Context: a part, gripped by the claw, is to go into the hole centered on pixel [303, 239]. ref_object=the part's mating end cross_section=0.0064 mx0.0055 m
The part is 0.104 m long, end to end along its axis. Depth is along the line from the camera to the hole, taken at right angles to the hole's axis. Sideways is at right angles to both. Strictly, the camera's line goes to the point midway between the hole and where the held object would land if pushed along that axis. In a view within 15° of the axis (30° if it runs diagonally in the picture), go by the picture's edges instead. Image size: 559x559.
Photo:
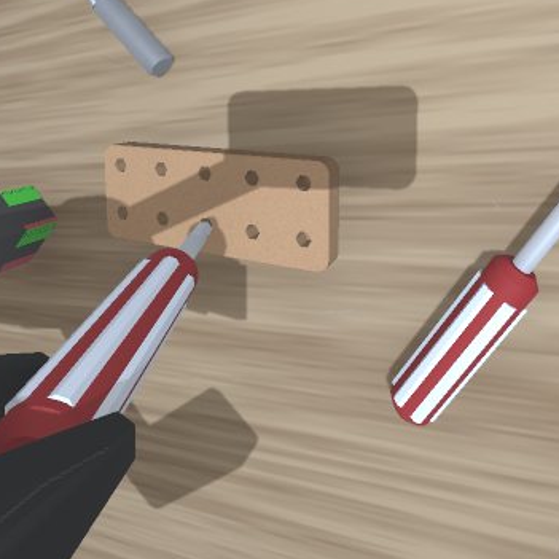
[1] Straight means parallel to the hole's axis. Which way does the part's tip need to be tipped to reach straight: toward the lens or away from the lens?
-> Toward the lens, by 16.3°.
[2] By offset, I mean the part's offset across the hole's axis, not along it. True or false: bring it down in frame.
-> True
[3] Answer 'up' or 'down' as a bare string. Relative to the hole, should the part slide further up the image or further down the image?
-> down
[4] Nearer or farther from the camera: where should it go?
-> nearer
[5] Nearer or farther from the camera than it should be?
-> farther
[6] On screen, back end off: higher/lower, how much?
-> Lower, 14.1°
